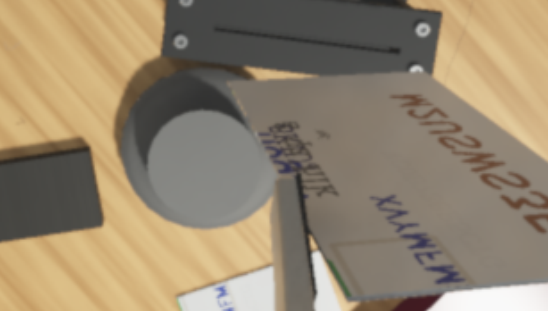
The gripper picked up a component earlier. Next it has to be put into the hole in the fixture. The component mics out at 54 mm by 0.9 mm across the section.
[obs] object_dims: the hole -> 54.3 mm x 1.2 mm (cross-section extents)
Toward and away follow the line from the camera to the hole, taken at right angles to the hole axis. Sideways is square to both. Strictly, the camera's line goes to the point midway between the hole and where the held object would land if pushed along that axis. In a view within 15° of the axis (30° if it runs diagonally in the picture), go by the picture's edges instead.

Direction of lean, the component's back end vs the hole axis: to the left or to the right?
right
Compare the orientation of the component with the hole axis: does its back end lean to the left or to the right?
right
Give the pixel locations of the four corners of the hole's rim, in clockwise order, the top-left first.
[218, 25], [395, 48], [395, 52], [218, 30]
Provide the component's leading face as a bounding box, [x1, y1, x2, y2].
[233, 71, 419, 83]
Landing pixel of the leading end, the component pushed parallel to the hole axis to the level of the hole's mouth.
[315, 54]
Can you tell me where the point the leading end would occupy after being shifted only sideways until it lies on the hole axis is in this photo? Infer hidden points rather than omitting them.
[318, 60]
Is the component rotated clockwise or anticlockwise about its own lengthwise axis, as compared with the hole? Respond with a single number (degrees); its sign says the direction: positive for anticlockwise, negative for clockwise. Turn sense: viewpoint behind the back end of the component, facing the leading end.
7
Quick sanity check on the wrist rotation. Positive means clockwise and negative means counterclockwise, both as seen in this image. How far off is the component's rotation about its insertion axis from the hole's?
-7°
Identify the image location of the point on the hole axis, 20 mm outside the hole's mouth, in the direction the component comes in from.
[317, 59]
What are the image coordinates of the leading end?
[327, 77]
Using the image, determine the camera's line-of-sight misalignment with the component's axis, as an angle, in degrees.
28 degrees
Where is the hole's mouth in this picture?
[306, 39]
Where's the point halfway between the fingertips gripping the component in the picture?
[458, 192]
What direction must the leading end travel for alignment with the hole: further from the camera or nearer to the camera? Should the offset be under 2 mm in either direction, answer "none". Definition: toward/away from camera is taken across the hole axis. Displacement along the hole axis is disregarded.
nearer
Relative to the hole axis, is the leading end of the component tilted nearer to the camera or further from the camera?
nearer
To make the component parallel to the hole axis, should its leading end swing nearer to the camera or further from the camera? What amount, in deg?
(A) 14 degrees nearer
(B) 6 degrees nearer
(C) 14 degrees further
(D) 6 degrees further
D
